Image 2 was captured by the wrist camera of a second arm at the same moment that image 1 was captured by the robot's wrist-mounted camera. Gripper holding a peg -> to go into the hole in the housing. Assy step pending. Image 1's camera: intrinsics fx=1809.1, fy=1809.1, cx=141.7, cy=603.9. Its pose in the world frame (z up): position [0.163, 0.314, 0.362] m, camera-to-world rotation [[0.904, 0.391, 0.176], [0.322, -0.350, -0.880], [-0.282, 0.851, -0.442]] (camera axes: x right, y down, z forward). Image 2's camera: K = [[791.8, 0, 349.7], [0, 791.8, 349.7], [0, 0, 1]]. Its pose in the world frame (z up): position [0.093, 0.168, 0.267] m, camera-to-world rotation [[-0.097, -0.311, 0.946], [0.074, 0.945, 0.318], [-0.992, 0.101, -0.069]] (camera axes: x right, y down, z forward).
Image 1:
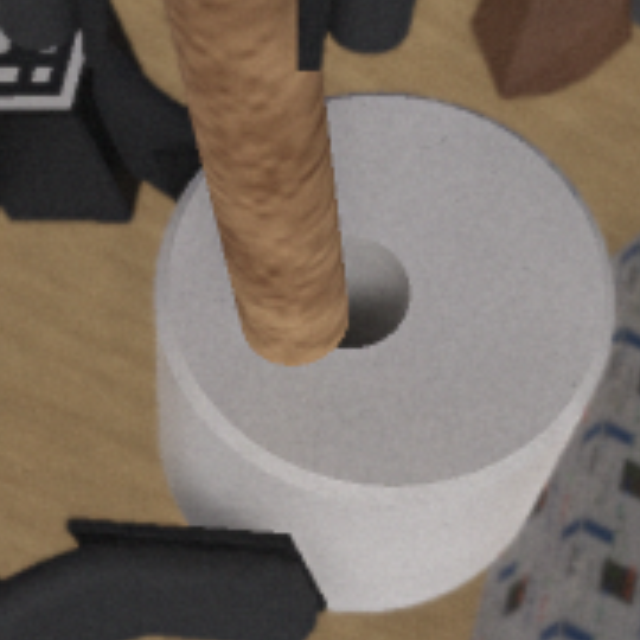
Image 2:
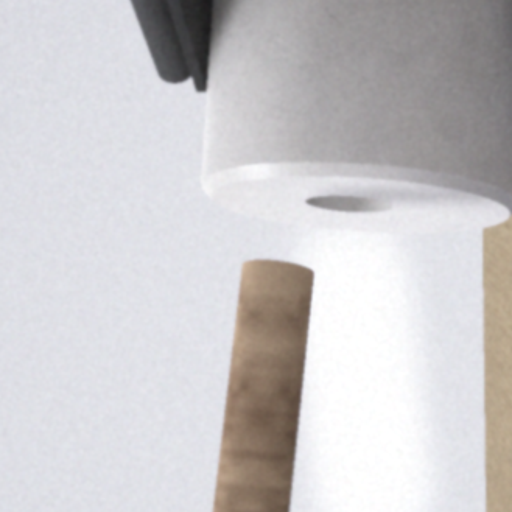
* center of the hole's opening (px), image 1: [347, 291]
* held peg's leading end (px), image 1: [294, 316]
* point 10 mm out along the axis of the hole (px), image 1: [357, 237]
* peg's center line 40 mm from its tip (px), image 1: [246, 43]
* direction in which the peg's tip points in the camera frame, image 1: [0.16, 0.30, 0.94]
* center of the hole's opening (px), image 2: [348, 204]
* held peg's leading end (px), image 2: [278, 269]
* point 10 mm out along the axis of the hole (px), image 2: [343, 279]
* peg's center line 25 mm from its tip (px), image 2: [256, 465]
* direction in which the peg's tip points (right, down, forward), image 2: [0.10, -0.99, 0.14]
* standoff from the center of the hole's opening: 9.5 mm
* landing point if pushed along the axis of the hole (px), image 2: [283, 194]
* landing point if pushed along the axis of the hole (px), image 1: [288, 363]
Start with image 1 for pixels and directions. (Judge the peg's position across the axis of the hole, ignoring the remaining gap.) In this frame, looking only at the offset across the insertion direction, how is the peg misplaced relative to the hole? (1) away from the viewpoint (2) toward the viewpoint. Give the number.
2
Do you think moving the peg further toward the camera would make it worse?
Yes
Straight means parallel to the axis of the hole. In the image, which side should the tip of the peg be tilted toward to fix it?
Left
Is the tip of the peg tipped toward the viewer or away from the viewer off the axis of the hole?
away
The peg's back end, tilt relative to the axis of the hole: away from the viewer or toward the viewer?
toward
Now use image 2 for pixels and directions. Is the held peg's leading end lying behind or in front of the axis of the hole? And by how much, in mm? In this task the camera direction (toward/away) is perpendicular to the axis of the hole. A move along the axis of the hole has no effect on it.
in front, 3.5 mm
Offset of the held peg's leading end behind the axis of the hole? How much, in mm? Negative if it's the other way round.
-3.5
